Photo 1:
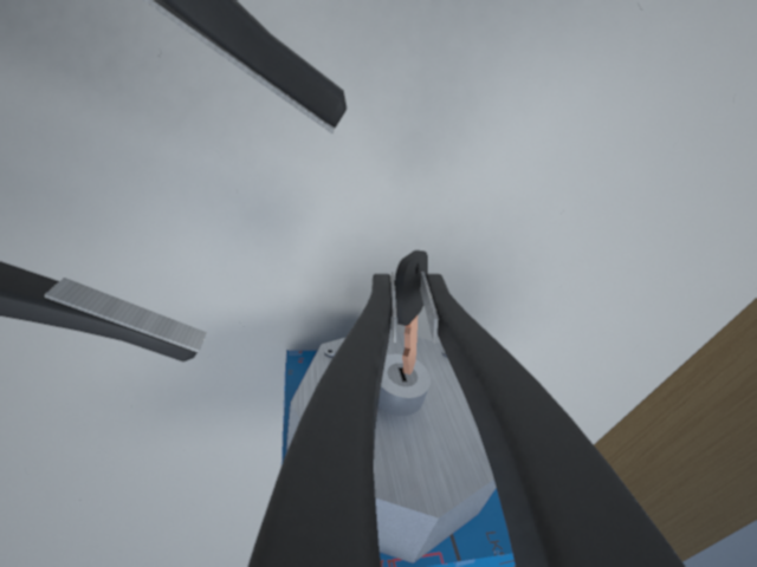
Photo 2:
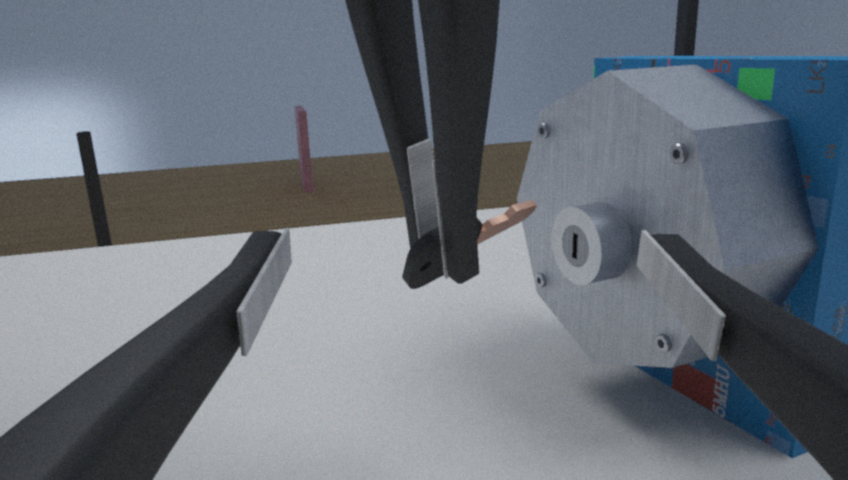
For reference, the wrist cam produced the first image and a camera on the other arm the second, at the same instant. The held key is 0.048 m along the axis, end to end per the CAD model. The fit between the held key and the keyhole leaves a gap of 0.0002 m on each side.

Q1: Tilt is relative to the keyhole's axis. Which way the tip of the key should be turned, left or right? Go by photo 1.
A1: It should be turned to the left.
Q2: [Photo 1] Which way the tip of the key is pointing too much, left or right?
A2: It points too much to the right.
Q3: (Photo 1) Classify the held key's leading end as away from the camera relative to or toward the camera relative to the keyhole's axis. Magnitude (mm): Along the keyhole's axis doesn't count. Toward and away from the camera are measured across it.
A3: Toward, 20.4 mm
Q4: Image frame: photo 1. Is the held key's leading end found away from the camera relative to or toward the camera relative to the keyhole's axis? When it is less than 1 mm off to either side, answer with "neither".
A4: Toward
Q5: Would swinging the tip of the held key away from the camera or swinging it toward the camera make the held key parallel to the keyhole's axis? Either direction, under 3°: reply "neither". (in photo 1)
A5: Away
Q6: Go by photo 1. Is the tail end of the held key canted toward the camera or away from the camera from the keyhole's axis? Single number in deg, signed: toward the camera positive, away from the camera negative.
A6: -8
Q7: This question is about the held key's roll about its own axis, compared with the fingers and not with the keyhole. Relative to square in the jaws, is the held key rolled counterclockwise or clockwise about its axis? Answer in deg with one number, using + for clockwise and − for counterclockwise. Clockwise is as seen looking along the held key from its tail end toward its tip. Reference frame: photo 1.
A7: 26
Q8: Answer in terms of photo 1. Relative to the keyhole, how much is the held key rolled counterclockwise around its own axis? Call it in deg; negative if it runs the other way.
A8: -38
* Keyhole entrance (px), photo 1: (402, 374)
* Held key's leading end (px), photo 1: (408, 372)
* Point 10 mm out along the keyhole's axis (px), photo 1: (407, 359)
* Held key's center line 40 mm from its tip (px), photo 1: (412, 276)
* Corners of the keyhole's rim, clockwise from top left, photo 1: (397, 367), (403, 367), (407, 381), (402, 382)
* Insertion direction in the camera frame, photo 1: [-0.19, 0.83, 0.53]
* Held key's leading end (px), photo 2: (533, 205)
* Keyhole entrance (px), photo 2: (575, 246)
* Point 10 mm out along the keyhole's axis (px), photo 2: (550, 250)
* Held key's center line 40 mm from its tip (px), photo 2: (431, 257)
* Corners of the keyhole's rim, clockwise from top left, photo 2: (573, 232), (578, 234), (577, 259), (572, 257)
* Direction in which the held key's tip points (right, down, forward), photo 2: [0.81, -0.40, 0.42]
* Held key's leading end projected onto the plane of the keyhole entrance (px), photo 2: (591, 195)
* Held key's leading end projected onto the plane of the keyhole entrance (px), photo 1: (396, 408)
